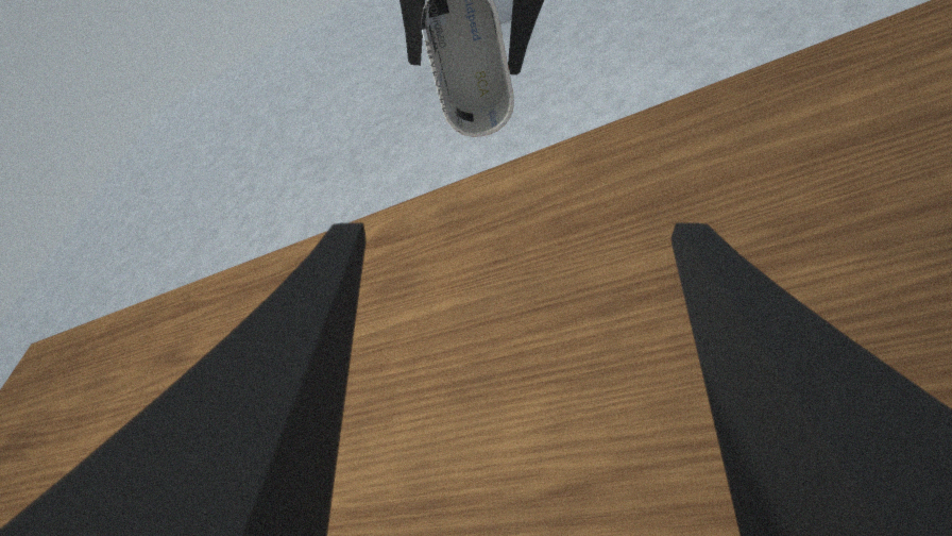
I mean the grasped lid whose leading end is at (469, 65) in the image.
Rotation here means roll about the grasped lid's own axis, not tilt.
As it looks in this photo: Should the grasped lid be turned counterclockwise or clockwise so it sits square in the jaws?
Clockwise
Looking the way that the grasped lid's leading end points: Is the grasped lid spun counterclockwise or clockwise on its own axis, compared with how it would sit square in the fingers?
Clockwise
